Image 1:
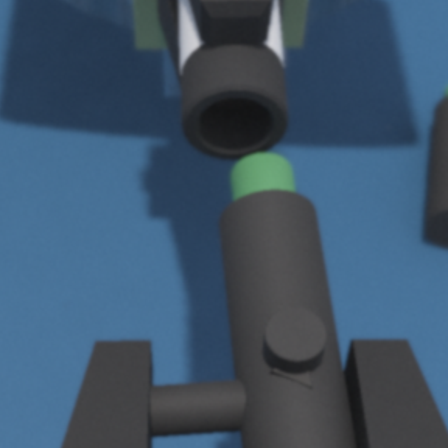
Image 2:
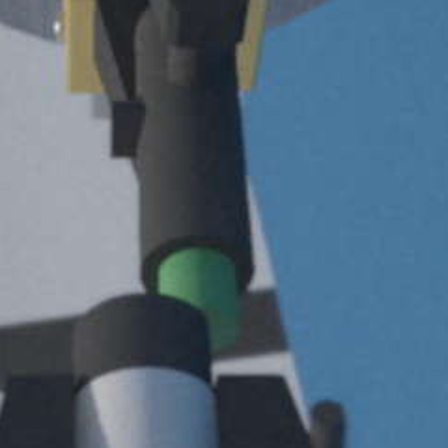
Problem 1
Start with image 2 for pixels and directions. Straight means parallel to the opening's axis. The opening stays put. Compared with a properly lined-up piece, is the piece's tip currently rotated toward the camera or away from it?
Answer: The tip is rotated 3° toward the camera.

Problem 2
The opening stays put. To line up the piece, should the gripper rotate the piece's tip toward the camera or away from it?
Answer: Rotate the tip 3° away from the camera.

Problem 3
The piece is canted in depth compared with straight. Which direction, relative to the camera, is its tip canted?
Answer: Toward the camera

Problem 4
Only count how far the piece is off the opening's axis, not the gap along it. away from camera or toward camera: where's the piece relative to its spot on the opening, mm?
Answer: away from camera, 3.7 mm

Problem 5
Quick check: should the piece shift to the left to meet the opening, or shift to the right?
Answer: It should shift to the left.

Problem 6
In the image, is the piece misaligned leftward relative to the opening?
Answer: No
